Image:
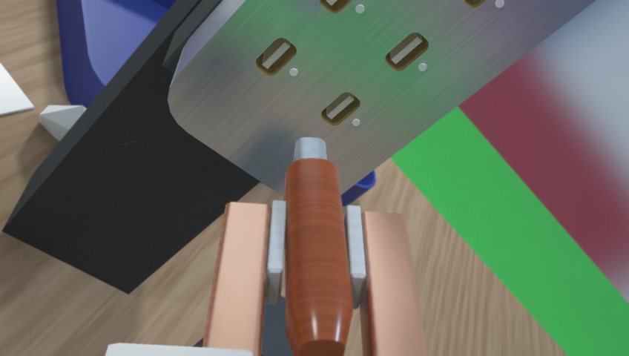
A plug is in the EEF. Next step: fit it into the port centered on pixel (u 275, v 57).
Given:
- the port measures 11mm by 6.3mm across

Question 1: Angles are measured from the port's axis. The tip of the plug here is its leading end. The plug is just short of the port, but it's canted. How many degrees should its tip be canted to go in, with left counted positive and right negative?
-3°
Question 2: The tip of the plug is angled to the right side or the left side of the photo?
It is angled to the left side.
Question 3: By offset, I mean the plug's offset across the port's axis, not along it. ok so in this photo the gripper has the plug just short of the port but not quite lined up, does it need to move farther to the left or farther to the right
farther to the left
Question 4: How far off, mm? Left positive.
-8.5 mm
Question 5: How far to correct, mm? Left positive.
8.5 mm
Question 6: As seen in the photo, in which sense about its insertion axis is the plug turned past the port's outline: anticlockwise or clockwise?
anticlockwise
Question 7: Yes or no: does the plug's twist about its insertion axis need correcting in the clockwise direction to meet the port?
Yes
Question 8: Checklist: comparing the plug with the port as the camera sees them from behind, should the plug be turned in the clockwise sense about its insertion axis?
Yes
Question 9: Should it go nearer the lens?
Yes
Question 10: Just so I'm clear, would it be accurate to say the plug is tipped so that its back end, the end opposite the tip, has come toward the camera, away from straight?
No
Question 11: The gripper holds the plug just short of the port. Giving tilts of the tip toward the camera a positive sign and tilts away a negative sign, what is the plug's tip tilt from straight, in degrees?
+3°
